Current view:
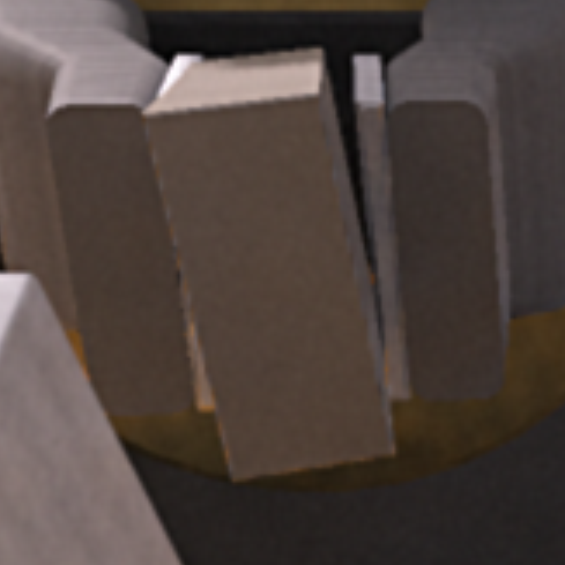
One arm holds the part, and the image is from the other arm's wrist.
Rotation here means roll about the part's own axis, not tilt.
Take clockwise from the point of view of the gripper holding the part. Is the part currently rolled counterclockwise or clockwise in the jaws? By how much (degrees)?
Clockwise, 6°
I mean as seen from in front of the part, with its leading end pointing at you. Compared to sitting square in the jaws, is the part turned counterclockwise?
Yes
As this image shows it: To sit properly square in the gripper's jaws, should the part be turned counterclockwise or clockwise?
Clockwise
